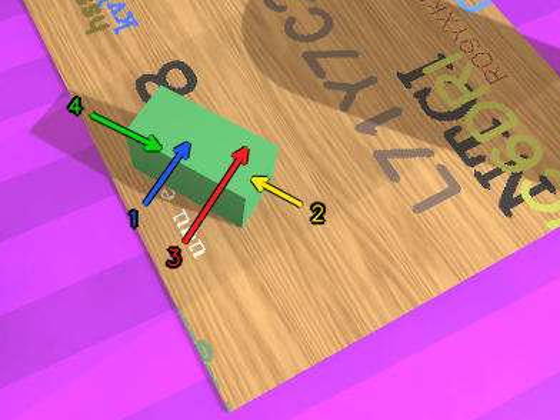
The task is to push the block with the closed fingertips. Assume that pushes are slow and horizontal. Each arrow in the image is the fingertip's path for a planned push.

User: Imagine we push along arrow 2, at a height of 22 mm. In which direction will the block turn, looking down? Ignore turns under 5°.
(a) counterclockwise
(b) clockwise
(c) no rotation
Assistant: c
